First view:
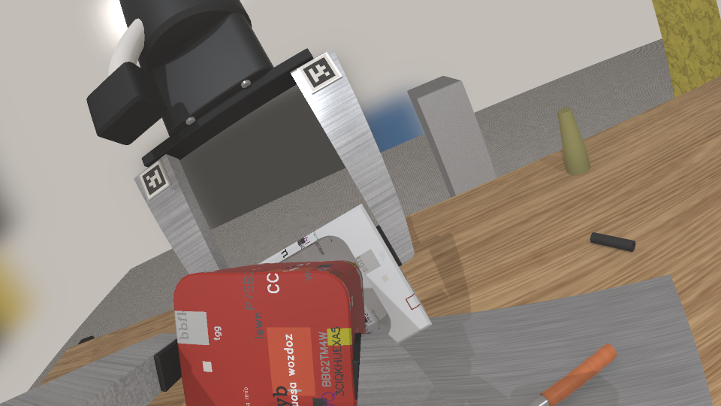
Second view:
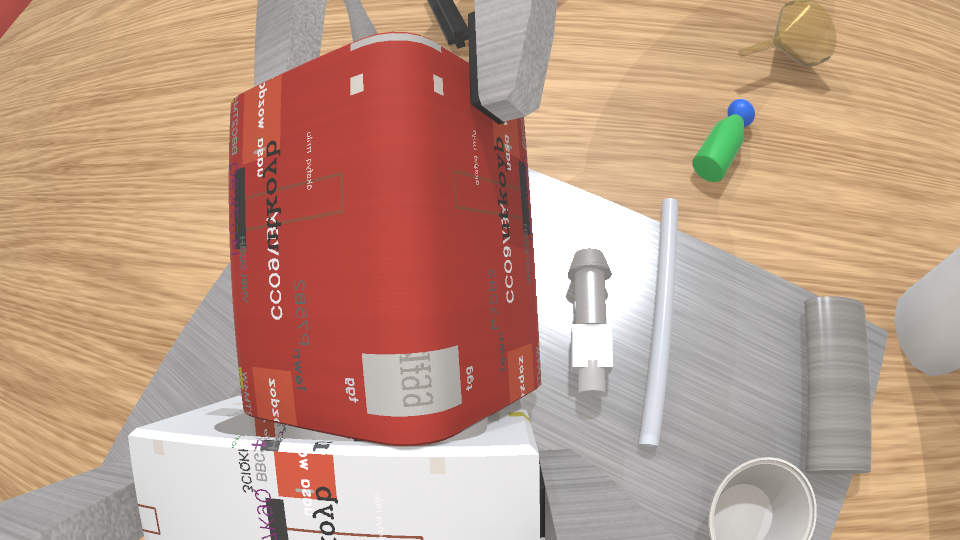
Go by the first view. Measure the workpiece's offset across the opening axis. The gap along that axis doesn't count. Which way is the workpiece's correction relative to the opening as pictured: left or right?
Right
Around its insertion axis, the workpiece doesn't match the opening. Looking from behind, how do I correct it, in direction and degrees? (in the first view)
Counter-clockwise by 27°
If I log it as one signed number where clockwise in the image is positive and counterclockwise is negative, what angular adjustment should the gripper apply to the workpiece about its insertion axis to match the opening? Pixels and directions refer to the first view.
-27°
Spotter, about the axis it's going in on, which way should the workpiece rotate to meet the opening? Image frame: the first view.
Counterclockwise
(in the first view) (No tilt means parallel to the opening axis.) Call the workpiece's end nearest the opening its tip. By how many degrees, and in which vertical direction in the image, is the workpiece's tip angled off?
4° down
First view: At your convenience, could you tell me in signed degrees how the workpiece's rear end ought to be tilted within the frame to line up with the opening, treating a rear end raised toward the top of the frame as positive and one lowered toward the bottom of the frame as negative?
-4°
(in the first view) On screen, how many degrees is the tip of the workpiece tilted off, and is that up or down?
4°, down
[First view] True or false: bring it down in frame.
False
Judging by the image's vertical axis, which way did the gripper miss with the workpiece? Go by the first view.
Down
